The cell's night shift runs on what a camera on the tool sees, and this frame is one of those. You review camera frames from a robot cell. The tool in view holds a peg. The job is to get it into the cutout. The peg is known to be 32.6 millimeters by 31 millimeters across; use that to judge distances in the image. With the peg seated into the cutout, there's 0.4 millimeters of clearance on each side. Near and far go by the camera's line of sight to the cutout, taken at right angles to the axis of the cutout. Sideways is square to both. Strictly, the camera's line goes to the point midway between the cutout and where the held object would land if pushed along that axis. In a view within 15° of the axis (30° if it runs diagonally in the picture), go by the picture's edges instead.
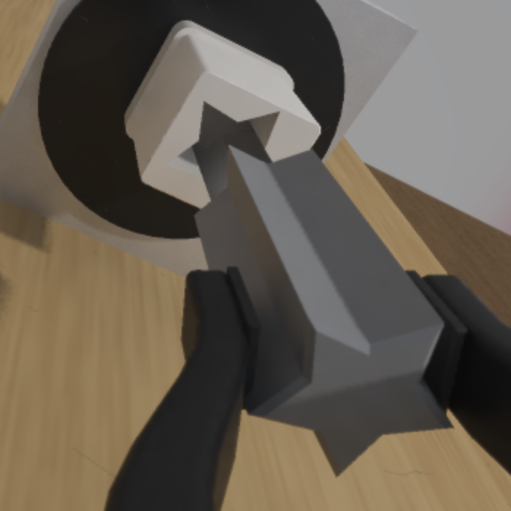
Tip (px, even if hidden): (261, 197)
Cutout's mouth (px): (229, 154)
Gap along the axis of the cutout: 25.3 mm
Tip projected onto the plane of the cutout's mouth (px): (241, 156)
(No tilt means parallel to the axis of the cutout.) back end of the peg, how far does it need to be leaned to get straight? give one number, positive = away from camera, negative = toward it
+4.3°
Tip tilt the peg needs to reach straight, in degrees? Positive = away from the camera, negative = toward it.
-4.3°
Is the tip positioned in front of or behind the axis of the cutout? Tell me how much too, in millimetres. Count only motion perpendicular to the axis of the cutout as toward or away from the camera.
2.1 mm behind
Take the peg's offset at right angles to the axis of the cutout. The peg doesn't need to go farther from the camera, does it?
No, it doesn't.
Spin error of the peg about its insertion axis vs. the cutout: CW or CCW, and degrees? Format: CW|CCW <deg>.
CCW 5.8
